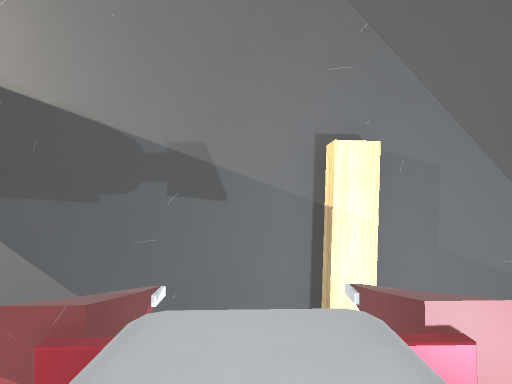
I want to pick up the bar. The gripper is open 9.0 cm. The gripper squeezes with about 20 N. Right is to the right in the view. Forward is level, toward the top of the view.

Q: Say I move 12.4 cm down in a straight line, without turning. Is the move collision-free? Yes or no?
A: Yes
